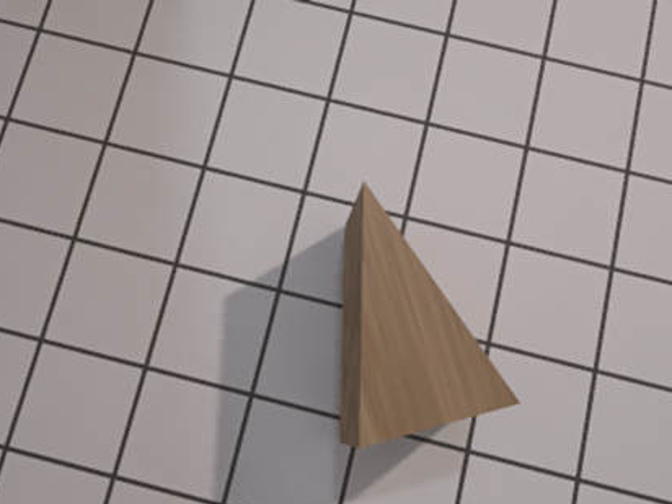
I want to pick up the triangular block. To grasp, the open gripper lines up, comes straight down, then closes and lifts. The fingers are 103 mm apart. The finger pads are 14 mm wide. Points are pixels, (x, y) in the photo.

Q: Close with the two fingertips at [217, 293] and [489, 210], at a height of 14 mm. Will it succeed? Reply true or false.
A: true
